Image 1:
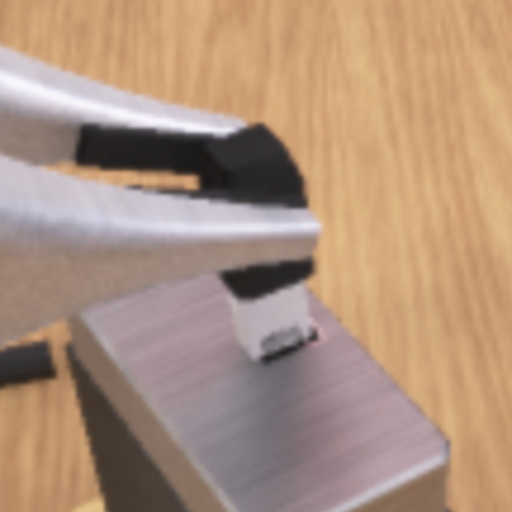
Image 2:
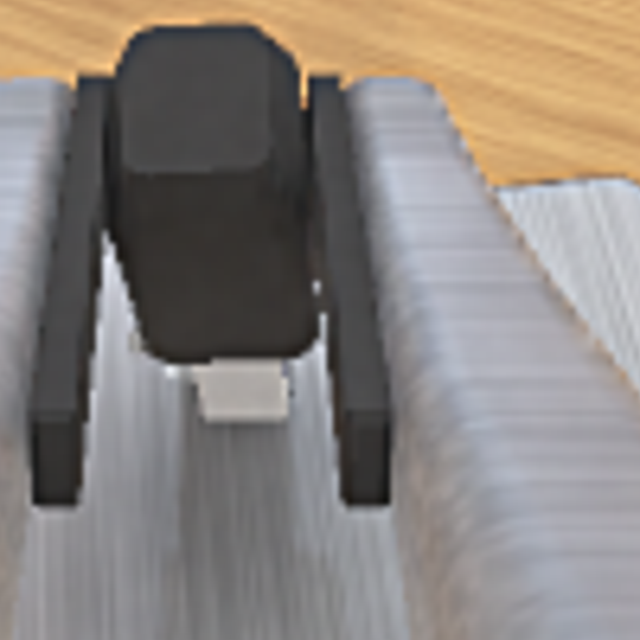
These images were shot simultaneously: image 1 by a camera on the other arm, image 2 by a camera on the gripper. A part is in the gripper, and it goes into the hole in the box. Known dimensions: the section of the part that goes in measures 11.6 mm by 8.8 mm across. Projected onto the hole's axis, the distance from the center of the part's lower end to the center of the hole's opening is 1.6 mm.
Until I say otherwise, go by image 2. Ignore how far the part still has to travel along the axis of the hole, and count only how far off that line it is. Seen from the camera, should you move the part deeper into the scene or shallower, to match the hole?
Deeper
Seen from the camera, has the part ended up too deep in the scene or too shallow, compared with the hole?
Too shallow
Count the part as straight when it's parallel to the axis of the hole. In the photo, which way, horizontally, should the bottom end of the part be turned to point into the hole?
Left
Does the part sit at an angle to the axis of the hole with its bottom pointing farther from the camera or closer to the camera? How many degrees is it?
2 degrees farther
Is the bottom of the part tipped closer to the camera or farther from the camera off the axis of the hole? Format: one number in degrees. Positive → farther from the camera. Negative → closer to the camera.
2
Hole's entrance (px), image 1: (284, 339)
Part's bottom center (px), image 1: (274, 338)
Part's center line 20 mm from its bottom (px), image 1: (260, 247)
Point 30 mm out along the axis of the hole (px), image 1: (275, 203)
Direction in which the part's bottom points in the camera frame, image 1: [0.07, 0.61, 0.79]
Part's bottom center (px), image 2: (246, 347)
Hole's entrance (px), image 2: (239, 330)
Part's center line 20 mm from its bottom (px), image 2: (224, 235)
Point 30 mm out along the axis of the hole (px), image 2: (233, 137)
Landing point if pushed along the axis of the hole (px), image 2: (246, 356)
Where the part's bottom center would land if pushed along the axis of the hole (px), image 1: (275, 345)
